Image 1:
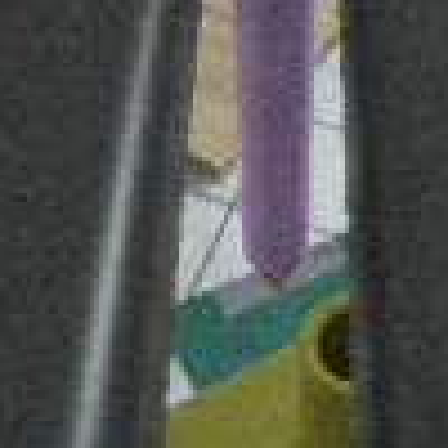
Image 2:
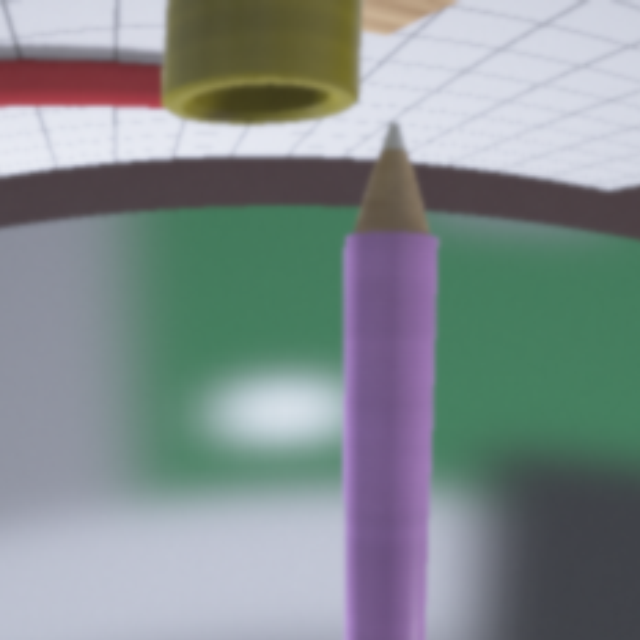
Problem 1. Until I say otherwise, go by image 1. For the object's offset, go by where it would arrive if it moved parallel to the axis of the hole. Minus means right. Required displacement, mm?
-10.3 mm
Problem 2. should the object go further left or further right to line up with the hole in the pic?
further right
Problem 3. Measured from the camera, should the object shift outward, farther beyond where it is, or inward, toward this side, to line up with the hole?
Inward
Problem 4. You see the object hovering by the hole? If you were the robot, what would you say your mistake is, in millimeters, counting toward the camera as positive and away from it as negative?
-6.3 mm
